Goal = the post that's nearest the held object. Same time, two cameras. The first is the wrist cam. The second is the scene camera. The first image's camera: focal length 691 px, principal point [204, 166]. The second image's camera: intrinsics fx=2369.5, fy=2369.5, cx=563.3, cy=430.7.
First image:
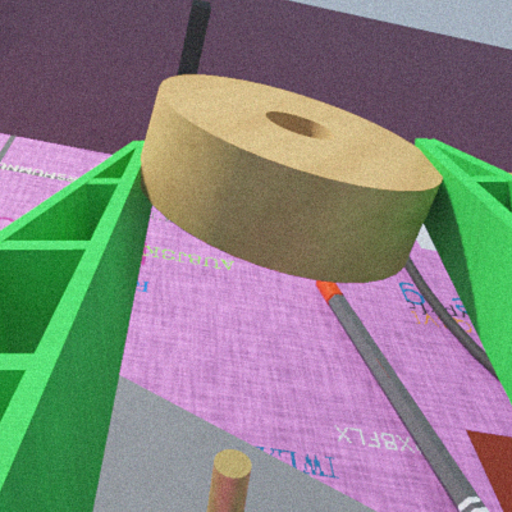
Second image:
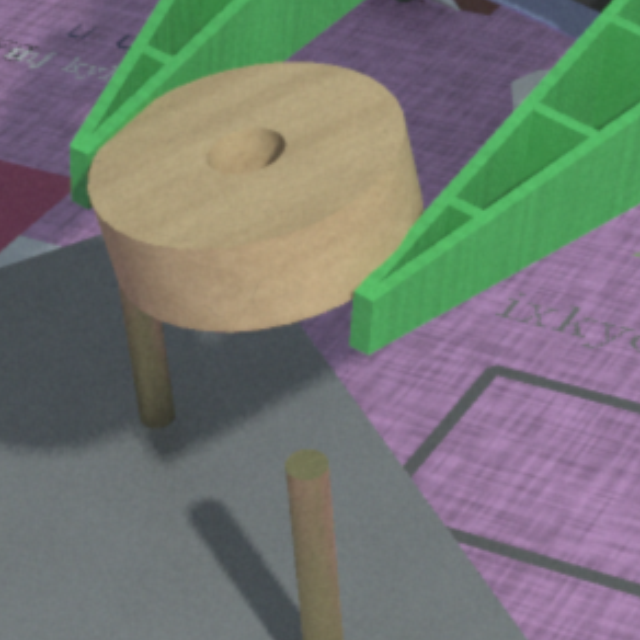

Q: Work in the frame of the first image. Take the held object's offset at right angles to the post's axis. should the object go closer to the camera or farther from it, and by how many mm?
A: closer to the camera, 3.1 mm
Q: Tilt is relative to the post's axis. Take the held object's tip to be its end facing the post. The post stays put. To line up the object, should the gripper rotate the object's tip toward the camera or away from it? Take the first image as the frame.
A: Rotate the tip 2° away from the camera.
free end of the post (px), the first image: [232, 463]
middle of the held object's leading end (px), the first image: [271, 207]
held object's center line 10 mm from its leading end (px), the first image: [292, 146]
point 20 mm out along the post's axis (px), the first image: [247, 365]
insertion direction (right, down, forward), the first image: [-0.11, 0.93, 0.35]
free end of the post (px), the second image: [306, 464]
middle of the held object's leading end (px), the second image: [269, 234]
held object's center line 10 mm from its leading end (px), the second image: [252, 172]
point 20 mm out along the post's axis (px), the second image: [297, 365]
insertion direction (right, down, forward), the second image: [-0.01, 0.71, 0.71]
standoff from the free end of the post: 46.4 mm
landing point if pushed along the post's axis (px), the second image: [293, 476]
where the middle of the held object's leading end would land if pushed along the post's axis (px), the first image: [234, 450]
